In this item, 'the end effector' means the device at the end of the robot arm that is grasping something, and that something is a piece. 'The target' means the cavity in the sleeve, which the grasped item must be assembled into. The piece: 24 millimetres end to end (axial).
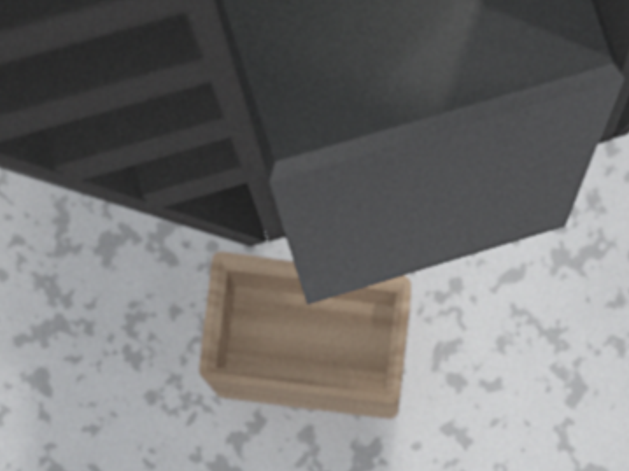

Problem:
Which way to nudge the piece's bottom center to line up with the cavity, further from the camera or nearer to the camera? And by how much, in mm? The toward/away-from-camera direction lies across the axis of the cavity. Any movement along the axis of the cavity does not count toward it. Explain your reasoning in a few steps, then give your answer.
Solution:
Bottom at (413, 197), cavity at (306, 327)
Gap along the axis ≈ 52.2 mm
Pushed straight in, it lands at (405, 353)
Its miss has a component of 37.5 px nearer to the camera
Scale that way ≈ 6.16 px/mm
Offset = 37.5 / 6.16 = 6.1 mm
Final answer: 6.1 mm further
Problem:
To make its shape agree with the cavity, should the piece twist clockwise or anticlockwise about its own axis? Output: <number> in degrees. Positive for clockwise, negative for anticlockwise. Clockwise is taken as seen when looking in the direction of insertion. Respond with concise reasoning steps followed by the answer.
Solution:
Across its bottom, its midline runs from (292, 232) to (532, 161)
Matched to the cavity, that would run from (287, 180) to (538, 213)
So it's rolled about 24° anticlockwise
Final answer: 24
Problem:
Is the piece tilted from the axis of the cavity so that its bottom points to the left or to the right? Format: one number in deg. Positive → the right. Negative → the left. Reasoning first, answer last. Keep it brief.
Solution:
Bottom at (413, 197)
20 mm back along its center line: (415, 61)
If it were straight, that would be at (420, 69)
The difference has a component of 3.5 px to the left
At about 13.12 px/mm, that's 3.5 / 13.12 = 0.3 mm
Its back end leans asin(0.3 / 20) = 1° that way, so its bottom points to the right
Final answer: 1
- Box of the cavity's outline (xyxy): [214, 266, 396, 387]
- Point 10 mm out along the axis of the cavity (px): (299, 305)
